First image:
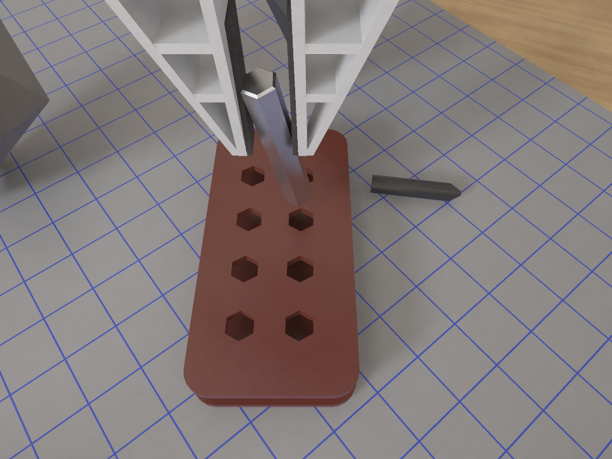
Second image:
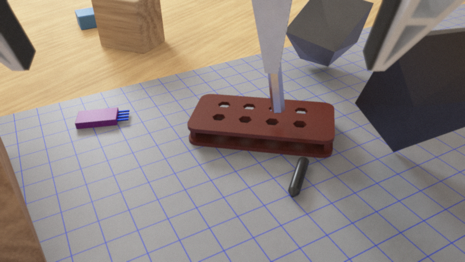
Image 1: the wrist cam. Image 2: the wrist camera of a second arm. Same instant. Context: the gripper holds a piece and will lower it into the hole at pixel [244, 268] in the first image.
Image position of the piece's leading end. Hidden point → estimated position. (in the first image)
[299, 195]
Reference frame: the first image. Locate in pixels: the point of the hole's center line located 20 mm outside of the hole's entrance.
[234, 228]
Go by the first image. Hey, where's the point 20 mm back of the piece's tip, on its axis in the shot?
[284, 155]
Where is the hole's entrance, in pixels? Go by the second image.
[249, 106]
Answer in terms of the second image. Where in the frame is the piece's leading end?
[278, 111]
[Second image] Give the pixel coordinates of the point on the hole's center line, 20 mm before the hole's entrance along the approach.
[249, 77]
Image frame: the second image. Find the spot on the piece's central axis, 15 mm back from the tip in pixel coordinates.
[276, 86]
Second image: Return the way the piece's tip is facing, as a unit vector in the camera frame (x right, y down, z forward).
[0.13, 0.90, 0.41]
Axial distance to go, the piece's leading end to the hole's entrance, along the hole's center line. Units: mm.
7 mm
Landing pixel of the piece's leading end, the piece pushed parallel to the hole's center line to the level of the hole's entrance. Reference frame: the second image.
[277, 121]
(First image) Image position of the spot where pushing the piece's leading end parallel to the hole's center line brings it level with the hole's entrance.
[299, 209]
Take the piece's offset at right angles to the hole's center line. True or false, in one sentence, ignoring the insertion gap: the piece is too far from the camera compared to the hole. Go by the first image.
True, it is too far from the camera.
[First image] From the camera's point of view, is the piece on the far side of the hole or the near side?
The far side
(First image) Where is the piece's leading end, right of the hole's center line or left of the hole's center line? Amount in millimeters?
17 mm right
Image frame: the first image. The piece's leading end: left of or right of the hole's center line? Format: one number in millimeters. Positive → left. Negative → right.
-17
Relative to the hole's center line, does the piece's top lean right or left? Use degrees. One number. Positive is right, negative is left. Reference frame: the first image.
-10
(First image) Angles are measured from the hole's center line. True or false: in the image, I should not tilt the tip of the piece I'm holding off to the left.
False
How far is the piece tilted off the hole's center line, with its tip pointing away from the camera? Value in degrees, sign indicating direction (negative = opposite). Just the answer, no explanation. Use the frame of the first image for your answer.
7
